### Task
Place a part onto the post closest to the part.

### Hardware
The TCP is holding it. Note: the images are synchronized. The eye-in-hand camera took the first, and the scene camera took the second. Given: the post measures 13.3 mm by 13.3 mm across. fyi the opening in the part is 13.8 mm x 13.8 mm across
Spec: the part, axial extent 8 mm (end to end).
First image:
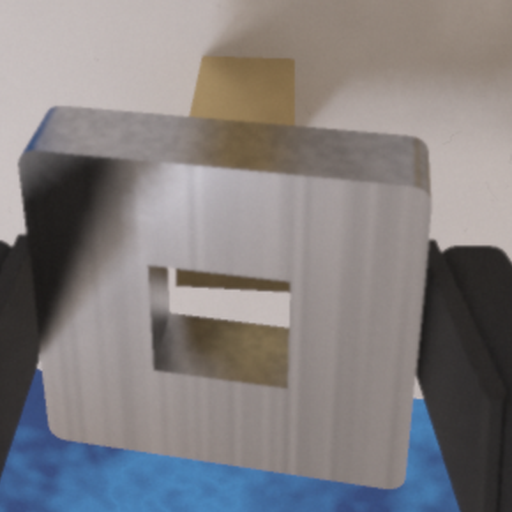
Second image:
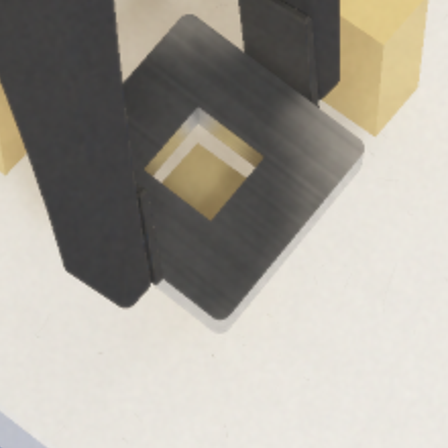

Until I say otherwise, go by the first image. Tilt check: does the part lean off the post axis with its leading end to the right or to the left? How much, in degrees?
Right, 4.9°

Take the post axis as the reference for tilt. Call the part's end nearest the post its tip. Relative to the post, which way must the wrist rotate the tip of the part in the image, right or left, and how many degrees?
Left, 4.9 degrees

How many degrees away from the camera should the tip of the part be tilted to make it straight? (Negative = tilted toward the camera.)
5.8°

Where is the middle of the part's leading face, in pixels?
[231, 270]

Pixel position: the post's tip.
[234, 239]

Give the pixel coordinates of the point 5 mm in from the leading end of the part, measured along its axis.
[224, 305]

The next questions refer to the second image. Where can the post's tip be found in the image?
[203, 192]

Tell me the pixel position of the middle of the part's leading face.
[204, 179]

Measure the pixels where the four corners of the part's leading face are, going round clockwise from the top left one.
[187, 27], [366, 162], [221, 339], [39, 196]

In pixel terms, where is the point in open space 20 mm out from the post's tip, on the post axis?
[201, 137]

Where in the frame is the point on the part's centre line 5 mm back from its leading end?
[204, 169]

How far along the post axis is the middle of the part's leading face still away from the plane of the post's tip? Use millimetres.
5.3 mm

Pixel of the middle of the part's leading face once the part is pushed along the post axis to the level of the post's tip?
[204, 193]

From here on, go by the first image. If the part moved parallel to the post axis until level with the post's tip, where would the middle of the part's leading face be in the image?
[234, 241]

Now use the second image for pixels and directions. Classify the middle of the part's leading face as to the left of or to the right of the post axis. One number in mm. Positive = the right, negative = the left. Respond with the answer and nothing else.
0.2

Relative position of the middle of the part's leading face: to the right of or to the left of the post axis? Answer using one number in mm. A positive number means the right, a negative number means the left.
0.2
